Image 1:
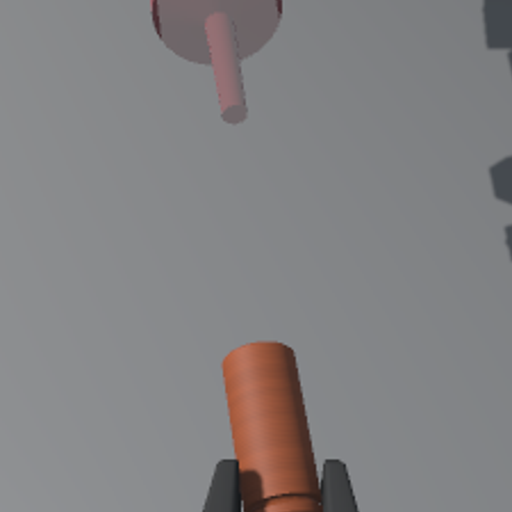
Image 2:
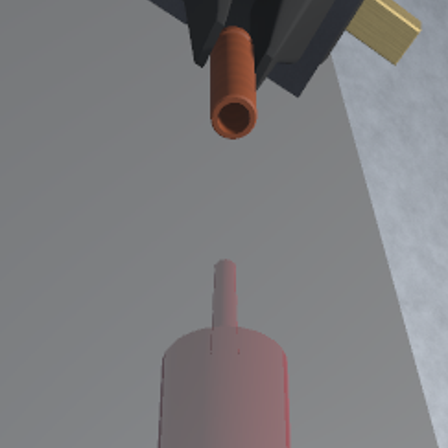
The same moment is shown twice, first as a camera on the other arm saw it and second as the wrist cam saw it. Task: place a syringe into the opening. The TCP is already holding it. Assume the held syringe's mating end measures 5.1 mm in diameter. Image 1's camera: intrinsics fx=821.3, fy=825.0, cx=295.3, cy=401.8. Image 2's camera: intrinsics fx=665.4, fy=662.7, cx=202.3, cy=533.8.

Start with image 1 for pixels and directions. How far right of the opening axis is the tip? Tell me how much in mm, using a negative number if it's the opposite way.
2.8
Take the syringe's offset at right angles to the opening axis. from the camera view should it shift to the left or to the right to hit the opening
to the left
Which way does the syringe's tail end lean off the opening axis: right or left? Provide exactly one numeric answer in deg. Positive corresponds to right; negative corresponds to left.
1
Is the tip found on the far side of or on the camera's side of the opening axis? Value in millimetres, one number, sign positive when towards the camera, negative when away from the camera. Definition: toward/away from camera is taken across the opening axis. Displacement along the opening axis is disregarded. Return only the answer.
-0.5
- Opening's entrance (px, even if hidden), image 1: (258, 358)
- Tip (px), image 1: (234, 114)
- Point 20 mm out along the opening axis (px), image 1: (238, 240)
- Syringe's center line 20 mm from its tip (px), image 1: (220, 27)
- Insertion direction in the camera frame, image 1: [0.17, 0.90, -0.40]
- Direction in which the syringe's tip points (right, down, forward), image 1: [0.16, 0.89, -0.42]
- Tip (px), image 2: (225, 267)
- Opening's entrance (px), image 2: (233, 118)
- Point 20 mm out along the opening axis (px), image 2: (235, 182)
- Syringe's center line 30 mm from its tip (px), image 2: (224, 397)
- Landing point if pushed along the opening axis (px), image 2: (221, 114)
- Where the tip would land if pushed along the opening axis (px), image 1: (278, 356)
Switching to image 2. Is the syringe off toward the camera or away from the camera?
toward the camera
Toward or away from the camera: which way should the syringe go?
Away from the camera
